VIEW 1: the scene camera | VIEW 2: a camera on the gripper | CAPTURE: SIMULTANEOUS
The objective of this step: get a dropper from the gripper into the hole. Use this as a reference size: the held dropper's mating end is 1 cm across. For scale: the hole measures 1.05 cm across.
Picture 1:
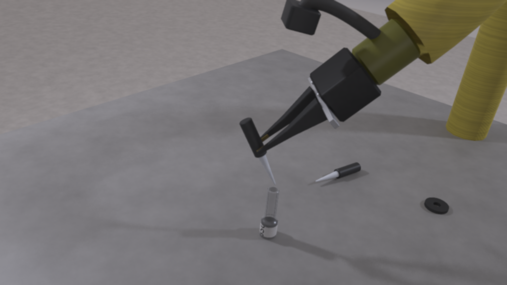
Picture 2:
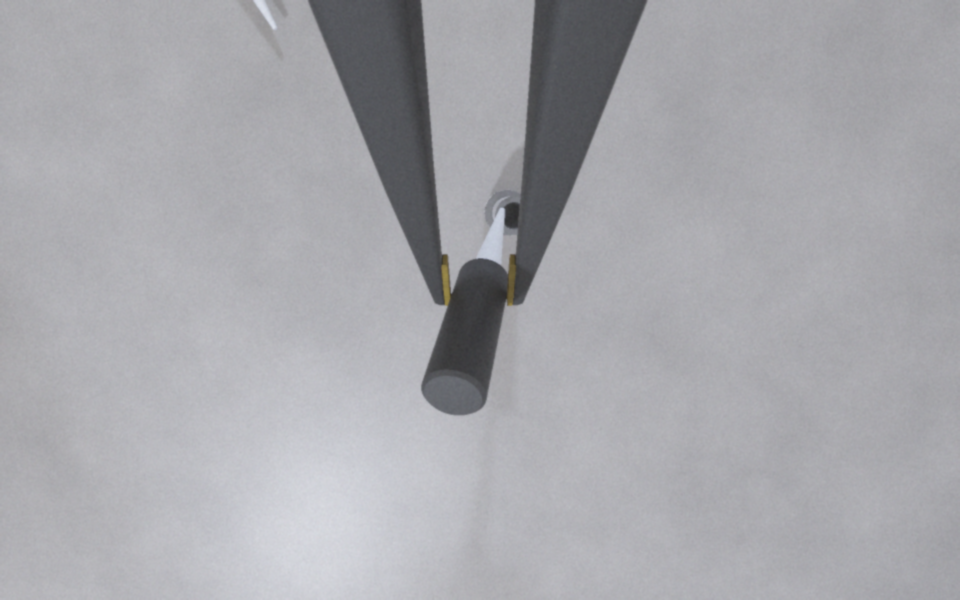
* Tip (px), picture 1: (275, 184)
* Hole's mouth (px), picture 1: (273, 189)
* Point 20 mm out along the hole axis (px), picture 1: (275, 176)
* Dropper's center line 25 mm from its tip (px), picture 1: (267, 167)
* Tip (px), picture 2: (502, 210)
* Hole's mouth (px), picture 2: (514, 215)
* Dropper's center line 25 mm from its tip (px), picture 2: (492, 245)
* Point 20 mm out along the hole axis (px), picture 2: (518, 217)
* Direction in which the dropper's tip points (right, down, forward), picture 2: [0.16, -0.62, 0.77]
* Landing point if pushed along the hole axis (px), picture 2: (501, 209)
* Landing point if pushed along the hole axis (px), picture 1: (274, 187)

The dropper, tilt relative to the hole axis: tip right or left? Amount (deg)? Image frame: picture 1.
29 deg right

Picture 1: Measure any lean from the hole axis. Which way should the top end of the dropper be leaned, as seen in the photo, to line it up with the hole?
Right

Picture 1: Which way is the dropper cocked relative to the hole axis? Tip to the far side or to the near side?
Near side

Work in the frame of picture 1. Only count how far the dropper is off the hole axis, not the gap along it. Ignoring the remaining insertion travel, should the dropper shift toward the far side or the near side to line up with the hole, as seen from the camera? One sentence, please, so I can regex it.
It should shift toward the near side.

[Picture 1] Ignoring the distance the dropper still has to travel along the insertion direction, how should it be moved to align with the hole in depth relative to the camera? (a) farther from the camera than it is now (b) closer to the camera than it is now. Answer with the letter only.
b

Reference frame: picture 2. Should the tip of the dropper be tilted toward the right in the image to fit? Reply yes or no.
no

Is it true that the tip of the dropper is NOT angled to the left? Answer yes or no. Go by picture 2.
yes
